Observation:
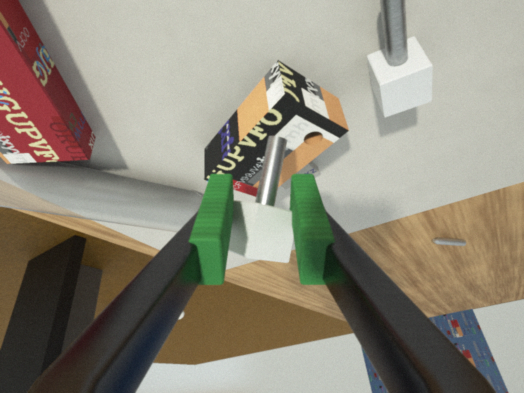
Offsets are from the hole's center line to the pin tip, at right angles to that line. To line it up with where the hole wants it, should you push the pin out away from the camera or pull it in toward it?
Push out
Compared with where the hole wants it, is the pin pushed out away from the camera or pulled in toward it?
Pulled in
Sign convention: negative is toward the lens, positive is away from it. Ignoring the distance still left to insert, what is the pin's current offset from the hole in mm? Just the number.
-14
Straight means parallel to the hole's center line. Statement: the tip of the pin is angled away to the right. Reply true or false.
true
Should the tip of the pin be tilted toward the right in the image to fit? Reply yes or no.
no
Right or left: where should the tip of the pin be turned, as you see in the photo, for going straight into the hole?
left
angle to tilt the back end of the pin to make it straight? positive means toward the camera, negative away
+25.1°
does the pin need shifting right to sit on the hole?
yes
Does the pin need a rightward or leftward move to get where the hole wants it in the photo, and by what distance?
Rightward, 14 mm
